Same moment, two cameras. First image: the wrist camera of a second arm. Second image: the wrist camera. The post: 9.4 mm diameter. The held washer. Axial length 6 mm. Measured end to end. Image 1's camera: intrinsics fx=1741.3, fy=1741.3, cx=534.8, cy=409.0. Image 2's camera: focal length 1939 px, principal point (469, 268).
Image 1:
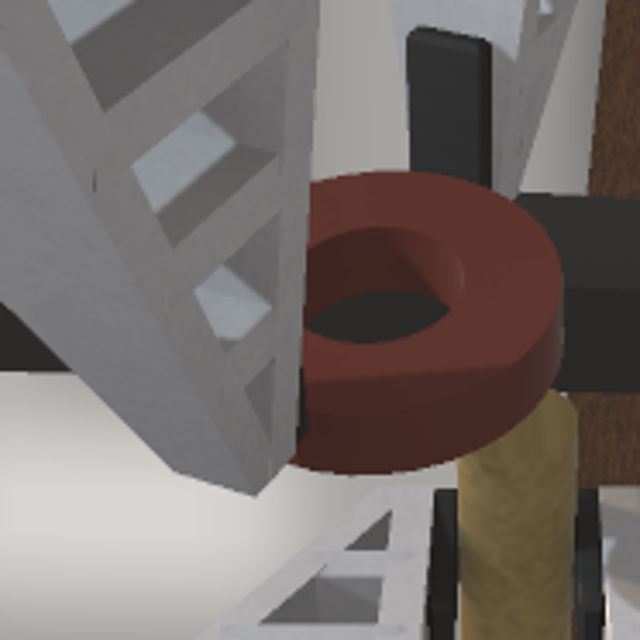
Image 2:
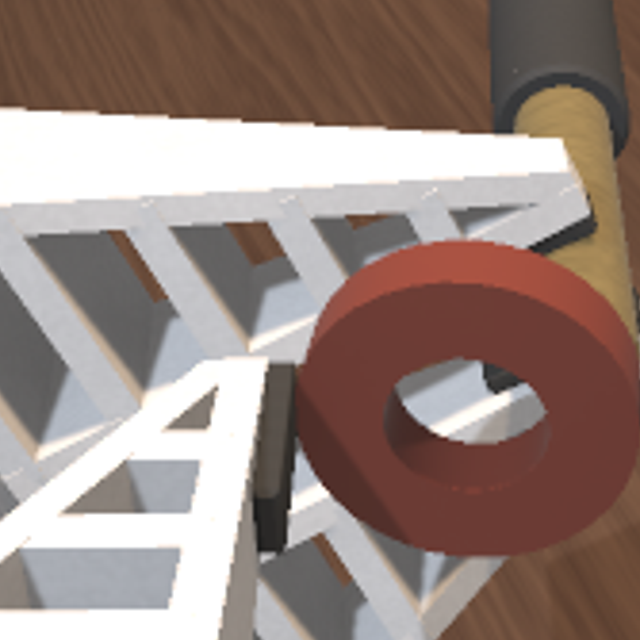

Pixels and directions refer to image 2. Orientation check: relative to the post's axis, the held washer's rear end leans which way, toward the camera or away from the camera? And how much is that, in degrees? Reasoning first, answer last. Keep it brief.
Leading end at (474, 379)
10 mm back along its center line: (459, 463)
If it were straight, that would be at (475, 464)
The difference has a component of 1.0 px toward the camera
At about 10.95 px/mm, that's 1.0 / 10.95 = 0.1 mm
Its rear end leans asin(0.1 / 10) = 1° that way, so its leading end points away from the camera
=> toward, 1°
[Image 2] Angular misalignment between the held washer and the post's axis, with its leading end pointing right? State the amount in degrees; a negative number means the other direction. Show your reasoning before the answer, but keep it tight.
Leading end at (474, 379)
10 mm back along its center line: (459, 463)
If it were straight, that would be at (475, 464)
The difference has a component of 16.1 px left
At about 14.07 px/mm, that's 16.1 / 14.07 = 1.1 mm
Its rear end leans asin(1.1 / 10) = 6° that way, so its leading end points right
=> 6
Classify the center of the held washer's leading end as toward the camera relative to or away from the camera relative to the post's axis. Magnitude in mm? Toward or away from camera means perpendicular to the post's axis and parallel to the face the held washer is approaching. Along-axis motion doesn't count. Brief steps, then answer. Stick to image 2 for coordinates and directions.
Image 2: leading end at (474, 379), post at (584, 360)
Image 1: leading end at (382, 347), post at (517, 419)
Let g be the gap along the axis, d the offset away from image 2's camera, and s the offset to the right in image 2
s ≈ -8.7 mm
In image 2 it looks 0.6 mm out along the axis: 0.59 g + 0.8 d + 0.04 s = 0.6
In image 1 it looks 4.9 mm out along the axis: 0.78 g - 0.22 d + 0.58 s = 4.9
Solving: g = 10.8 mm, d = -6.8 mm
=> toward, 6.8 mm
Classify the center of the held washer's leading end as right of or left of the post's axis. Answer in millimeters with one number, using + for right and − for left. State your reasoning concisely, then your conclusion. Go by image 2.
Leading end at (474, 379), post at (584, 360)
Gap along the axis ≈ 10.8 mm
Pushed straight on, it lands at (472, 298)
Its miss has a component of 107.4 px left
Scale that way ≈ 12.37 px/mm
Offset = 107.4 / 12.37 = 8.7 mm
=> -8.7
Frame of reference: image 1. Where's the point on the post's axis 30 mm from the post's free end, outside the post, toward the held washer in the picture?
(520, 60)
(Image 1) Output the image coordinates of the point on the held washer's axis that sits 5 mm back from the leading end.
(374, 292)
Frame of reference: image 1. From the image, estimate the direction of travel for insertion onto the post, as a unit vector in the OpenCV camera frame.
[-0.01, 0.79, 0.62]
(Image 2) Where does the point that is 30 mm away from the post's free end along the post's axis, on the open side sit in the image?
(608, 619)
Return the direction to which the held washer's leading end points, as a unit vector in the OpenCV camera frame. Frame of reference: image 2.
[0.11, -0.55, 0.83]
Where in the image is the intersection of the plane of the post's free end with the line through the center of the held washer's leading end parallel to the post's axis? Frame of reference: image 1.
(388, 466)
